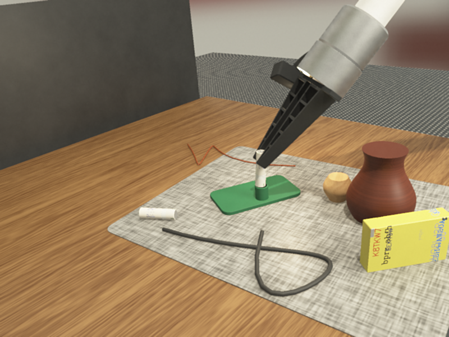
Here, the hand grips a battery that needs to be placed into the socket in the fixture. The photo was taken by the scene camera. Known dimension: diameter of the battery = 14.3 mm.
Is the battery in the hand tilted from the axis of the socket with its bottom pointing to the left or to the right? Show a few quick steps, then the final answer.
Bottom at (260, 185)
50 mm back along its center line: (261, 151)
If it were straight, that would be at (258, 151)
The difference has a component of 3.2 px to the right
At about 0.75 px/mm, that's 3.2 / 0.75 = 4.3 mm
Its top leans asin(4.3 / 50) = 5° that way, so its bottom points to the left
=> left
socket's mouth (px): (261, 185)
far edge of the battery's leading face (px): (260, 182)
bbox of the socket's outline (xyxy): [255, 182, 267, 187]
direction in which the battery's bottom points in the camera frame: [-0.01, 0.91, 0.41]
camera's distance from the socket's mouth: 57.6 cm
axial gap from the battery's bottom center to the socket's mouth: 0.7 mm
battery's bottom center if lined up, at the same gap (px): (261, 184)
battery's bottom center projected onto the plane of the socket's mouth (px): (260, 185)
